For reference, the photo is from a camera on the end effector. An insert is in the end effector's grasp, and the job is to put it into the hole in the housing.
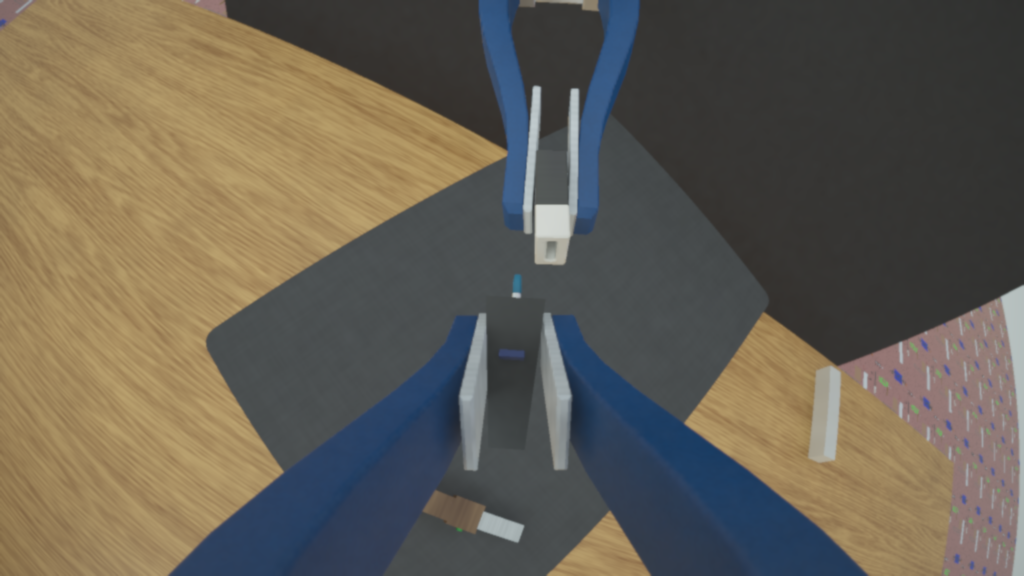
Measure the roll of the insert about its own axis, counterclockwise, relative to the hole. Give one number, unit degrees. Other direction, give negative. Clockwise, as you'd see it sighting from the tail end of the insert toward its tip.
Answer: -2
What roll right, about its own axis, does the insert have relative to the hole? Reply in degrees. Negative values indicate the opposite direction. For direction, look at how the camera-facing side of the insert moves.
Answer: 2
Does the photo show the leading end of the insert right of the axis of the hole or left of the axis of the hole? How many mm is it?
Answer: Left, 8 mm
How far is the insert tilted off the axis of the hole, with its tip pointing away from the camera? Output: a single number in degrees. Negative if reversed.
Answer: -1
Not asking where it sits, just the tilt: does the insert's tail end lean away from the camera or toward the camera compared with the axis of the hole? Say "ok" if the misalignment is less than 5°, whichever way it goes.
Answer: ok
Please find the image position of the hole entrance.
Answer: (551, 251)
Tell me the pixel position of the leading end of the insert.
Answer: (517, 281)
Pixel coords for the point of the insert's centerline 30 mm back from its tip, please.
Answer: (509, 409)
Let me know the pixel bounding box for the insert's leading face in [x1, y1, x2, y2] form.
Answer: [514, 274, 521, 286]
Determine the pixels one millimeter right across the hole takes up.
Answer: 4.1
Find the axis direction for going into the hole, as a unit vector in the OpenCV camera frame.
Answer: [0.02, -0.95, 0.31]
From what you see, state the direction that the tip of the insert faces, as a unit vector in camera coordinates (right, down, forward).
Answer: [0.06, -0.95, 0.30]
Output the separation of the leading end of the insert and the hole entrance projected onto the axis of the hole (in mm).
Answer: 8 mm
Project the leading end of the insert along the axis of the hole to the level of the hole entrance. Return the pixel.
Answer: (518, 251)
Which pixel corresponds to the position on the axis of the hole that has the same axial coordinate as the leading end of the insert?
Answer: (551, 281)
